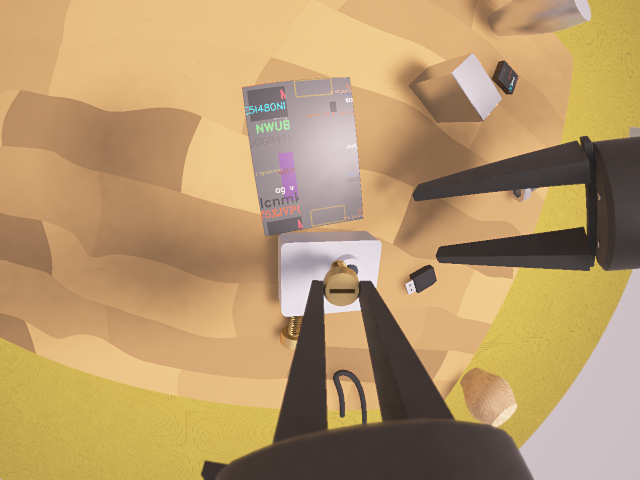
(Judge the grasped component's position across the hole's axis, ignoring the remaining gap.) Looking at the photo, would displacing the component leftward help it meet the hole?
No

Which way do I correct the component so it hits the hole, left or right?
right

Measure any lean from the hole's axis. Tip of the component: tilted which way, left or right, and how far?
13° to the right

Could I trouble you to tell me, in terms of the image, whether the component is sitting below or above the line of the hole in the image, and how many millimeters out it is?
Above, 7.9 mm

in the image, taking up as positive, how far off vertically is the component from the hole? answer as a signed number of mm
+7.9 mm
